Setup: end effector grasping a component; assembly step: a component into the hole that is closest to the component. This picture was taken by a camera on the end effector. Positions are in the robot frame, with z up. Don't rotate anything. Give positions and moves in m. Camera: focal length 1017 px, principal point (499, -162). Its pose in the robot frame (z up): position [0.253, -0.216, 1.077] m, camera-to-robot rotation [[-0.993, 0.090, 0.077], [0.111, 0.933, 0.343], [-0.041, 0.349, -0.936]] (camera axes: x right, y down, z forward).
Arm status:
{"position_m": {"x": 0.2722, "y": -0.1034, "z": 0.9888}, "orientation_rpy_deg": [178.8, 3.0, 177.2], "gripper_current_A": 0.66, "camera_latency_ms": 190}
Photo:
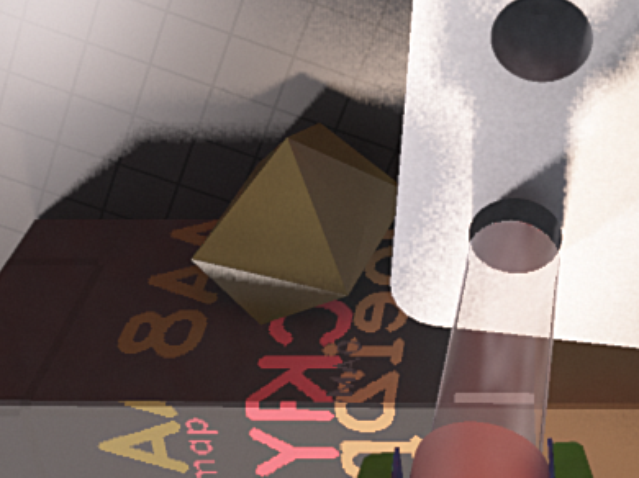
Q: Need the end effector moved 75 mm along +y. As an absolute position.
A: {"x": 0.2722, "y": -0.0284, "z": 0.9888}

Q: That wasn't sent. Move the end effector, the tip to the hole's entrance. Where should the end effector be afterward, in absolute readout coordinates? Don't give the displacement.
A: {"x": 0.2722, "y": -0.1031, "z": 0.9849}
